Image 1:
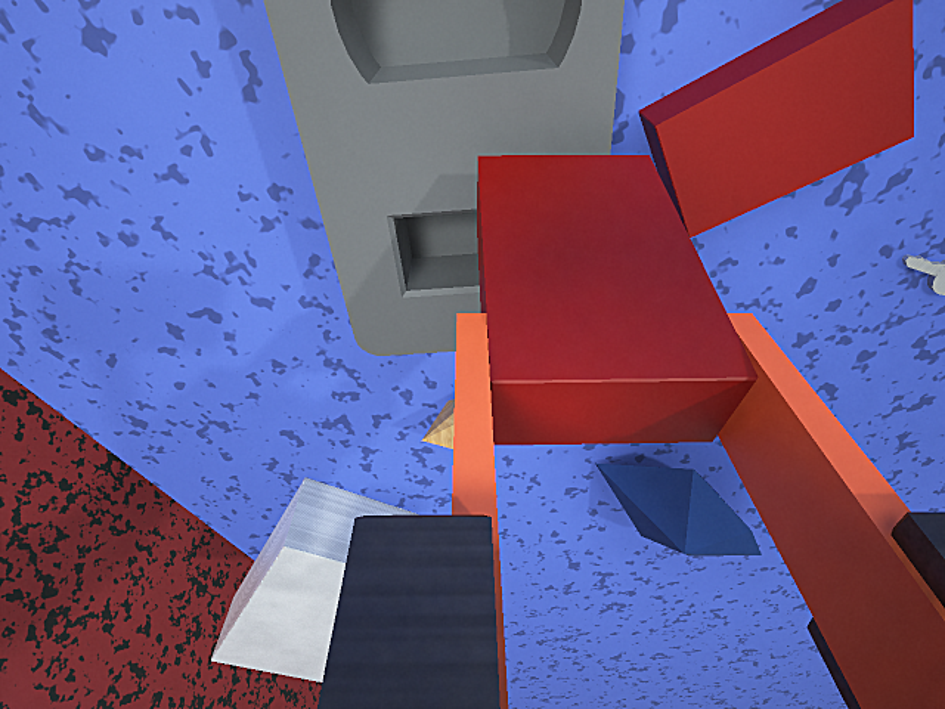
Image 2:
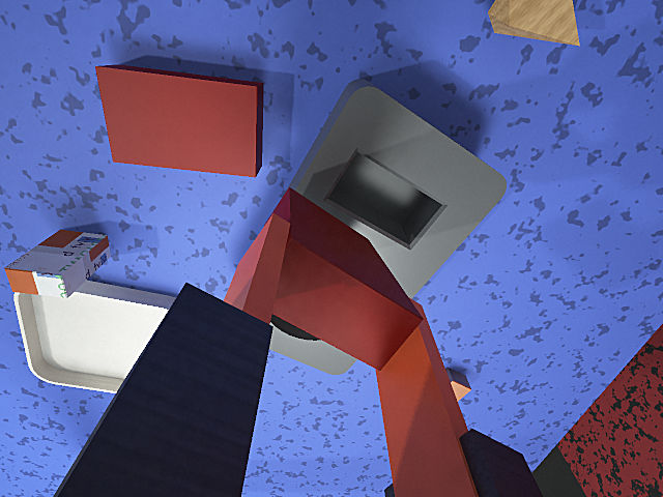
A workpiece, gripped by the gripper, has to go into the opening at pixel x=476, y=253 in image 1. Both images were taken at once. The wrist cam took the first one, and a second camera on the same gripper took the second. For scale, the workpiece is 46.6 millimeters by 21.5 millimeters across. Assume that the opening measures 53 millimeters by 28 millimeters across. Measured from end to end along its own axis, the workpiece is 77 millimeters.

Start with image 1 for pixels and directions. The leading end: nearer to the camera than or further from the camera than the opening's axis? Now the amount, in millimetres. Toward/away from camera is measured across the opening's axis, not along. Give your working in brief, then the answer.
Image 1: leading end at (558, 190), opening at (476, 253)
Image 2: leading end at (317, 231), opening at (385, 203)
Let g be the gap along the axis, d the offset away from image 1's camera, and s the offset to the right in image 1
s ≈ 28.5 mm
In image 1 it looks -16.9 mm out along the axis: 0.45 g + 0.88 d - 0.16 s = -16.9
In image 2 it looks 0.7 mm out along the axis: 0.41 g - 0.62 d - 0.67 s = 0.7
Solving: g = 15.3 mm, d = -21.8 mm
Answer: 21.8 mm nearer
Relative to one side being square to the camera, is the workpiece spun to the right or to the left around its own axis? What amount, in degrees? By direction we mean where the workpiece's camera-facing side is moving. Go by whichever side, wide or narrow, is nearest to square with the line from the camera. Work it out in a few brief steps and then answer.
Across its leading end, its midline runs from (477, 190) to (638, 189)
Square to the camera, that would run from (481, 213) to (641, 164)
So it's rolled about 19° to the right
Answer: 19° right
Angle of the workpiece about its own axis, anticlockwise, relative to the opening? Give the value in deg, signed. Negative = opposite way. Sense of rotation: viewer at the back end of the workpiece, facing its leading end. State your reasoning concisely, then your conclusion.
Across its leading end, its midline runs from (477, 190) to (638, 189)
Matched to the opening, that would run from (477, 196) to (640, 184)
So it's rolled about 4° clockwise
Answer: -4
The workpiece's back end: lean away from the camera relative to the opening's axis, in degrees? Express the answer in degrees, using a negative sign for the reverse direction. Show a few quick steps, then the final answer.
Leading end at (558, 190)
50 mm back along its center line: (587, 313)
If it were straight, that would be at (592, 276)
The difference has a component of 38.0 px further from the camera
At about 3.89 px/mm, that's 38.0 / 3.89 = 9.8 mm
Its back end leans asin(9.8 / 50) = 11° that way, so its leading end points nearer to the camera
Answer: 11
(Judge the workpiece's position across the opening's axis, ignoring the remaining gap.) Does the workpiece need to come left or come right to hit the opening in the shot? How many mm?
Left, 28.5 mm
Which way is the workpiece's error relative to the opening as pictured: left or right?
Right
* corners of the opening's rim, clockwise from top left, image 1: (392, 220), (554, 208), (552, 283), (405, 293)
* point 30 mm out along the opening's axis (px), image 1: (477, 299)
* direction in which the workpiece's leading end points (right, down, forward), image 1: [-0.02, -0.76, 0.65]
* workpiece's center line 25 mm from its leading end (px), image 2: (322, 249)
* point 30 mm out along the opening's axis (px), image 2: (395, 228)
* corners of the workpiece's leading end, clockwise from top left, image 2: (289, 186), (368, 238), (343, 272), (264, 224)
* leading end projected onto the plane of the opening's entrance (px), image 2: (318, 218)
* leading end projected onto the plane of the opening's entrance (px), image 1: (551, 172)
